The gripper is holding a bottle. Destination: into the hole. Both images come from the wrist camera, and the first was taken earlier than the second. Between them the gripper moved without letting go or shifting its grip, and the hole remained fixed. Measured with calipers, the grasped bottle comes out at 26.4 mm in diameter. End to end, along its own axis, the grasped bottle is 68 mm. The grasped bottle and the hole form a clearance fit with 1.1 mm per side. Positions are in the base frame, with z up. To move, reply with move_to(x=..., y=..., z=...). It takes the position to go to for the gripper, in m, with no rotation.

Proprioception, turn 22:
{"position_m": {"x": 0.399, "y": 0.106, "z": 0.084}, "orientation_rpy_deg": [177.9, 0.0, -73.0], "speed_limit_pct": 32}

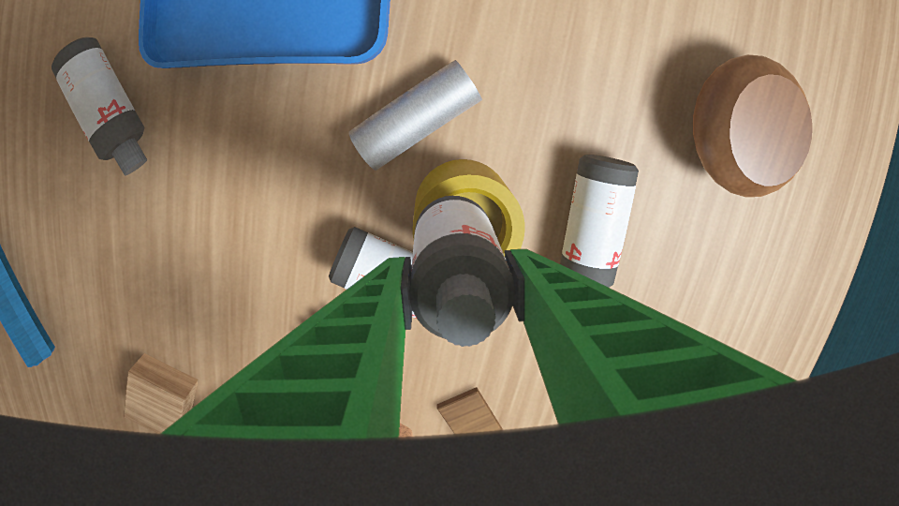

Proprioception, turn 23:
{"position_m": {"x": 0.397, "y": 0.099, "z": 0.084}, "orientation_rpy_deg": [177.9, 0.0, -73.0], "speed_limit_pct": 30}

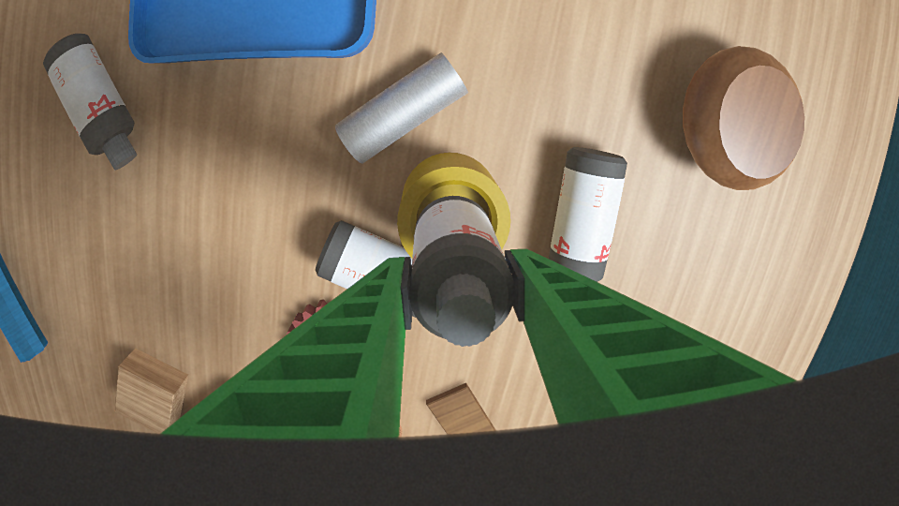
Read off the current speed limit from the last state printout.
30%
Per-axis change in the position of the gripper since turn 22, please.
{"x": -0.002, "y": -0.007, "z": 0.000}
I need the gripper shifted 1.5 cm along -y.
move_to(x=0.397, y=0.084, z=0.084)
